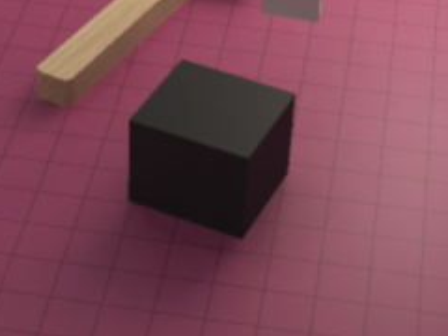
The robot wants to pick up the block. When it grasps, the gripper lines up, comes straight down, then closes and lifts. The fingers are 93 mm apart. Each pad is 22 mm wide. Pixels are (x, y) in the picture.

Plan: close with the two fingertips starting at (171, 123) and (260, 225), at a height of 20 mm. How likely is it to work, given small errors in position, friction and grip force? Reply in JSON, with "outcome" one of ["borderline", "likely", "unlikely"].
{"outcome": "unlikely"}
